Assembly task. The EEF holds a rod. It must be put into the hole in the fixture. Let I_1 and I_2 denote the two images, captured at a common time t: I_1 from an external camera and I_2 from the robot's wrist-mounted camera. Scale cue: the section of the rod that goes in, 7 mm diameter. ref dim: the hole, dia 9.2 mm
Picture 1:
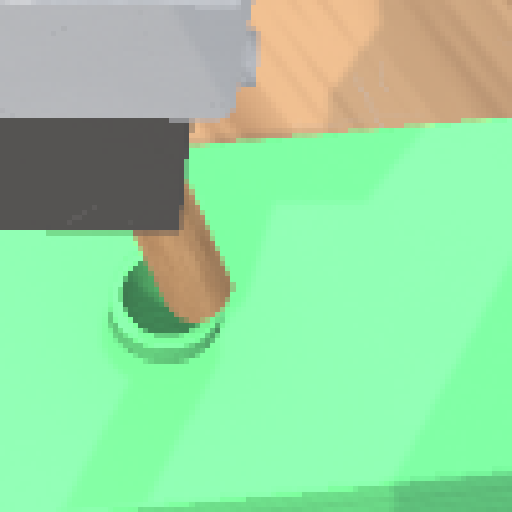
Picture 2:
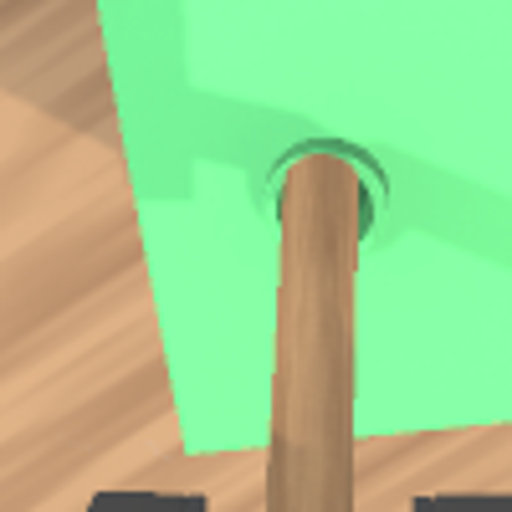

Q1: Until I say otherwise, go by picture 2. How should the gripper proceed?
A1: Swing the rod's tail end 4.7° to the left and 12.7° nearer to the camera, pivoting on its leading end. Shift the rod 3.0 mm further from the camera. Then slide it straight in.
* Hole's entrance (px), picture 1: (166, 294)
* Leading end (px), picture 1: (197, 289)
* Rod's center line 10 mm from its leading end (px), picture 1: (179, 248)
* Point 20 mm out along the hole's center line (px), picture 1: (175, 202)
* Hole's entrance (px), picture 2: (324, 210)
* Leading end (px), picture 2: (321, 184)
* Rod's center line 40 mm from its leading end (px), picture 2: (309, 480)
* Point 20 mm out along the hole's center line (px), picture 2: (308, 304)
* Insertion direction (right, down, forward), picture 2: [0.00, -0.45, 0.90]
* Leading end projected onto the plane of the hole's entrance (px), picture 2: (322, 180)
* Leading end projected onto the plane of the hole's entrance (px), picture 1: (197, 294)

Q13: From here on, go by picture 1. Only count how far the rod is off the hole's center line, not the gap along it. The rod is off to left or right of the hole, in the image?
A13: Right
